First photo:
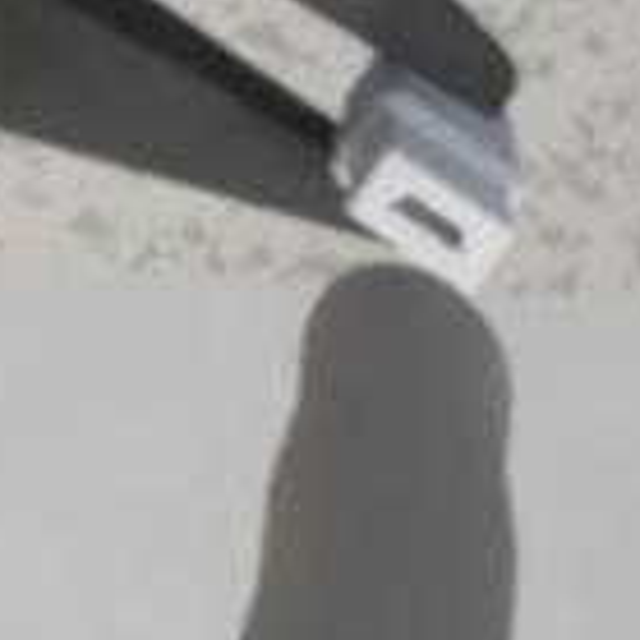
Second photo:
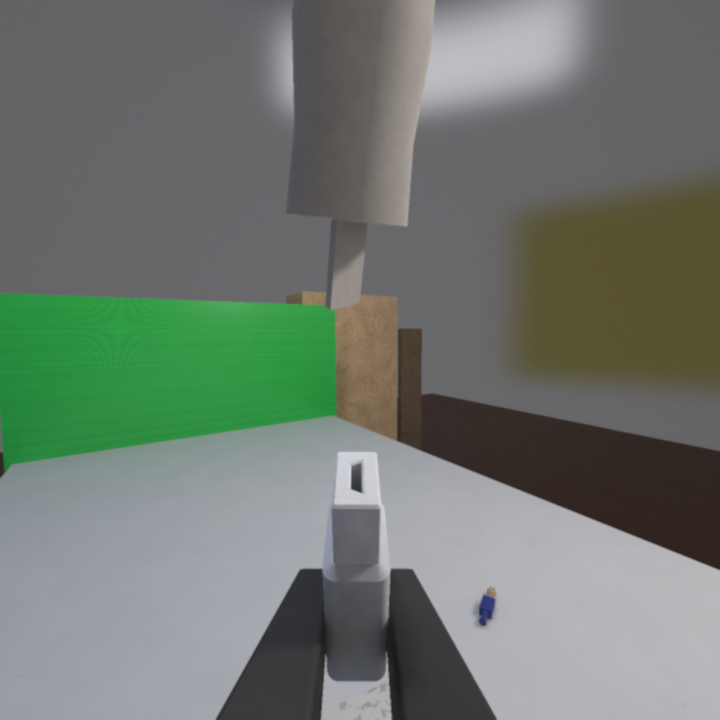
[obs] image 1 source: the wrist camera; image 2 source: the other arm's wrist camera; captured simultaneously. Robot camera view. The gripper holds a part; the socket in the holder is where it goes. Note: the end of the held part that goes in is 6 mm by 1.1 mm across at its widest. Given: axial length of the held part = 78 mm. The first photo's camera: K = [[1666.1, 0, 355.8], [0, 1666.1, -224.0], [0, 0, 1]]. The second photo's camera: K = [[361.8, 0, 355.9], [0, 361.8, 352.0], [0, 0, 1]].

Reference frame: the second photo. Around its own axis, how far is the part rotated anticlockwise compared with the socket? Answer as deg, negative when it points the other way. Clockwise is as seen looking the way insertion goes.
-31

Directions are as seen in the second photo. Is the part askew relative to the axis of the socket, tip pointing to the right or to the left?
left

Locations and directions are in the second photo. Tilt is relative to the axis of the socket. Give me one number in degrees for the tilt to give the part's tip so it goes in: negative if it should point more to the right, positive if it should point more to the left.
-6°

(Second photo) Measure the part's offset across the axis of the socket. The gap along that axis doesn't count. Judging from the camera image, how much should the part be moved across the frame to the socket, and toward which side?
2 mm toward the right

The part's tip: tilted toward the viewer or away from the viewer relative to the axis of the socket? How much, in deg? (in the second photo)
toward, 1°

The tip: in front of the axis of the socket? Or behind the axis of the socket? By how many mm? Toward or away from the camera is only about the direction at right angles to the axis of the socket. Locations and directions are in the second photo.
in front, 3 mm

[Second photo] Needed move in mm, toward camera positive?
-3 mm
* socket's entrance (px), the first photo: (430, 220)
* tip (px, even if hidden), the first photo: (413, 305)
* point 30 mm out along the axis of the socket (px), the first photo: (433, 382)
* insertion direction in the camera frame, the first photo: [0.04, -0.06, 1.00]
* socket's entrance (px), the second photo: (356, 475)
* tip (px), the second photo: (341, 305)
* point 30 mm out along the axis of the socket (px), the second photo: (356, 260)
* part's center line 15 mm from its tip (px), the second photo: (354, 156)
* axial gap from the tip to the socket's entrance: 25 mm
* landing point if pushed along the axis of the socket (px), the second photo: (344, 488)
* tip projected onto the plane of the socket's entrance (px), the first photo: (414, 184)

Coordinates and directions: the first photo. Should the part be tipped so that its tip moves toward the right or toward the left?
Its tip should move toward the left.

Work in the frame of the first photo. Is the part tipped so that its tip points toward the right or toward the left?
Its tip points toward the right.
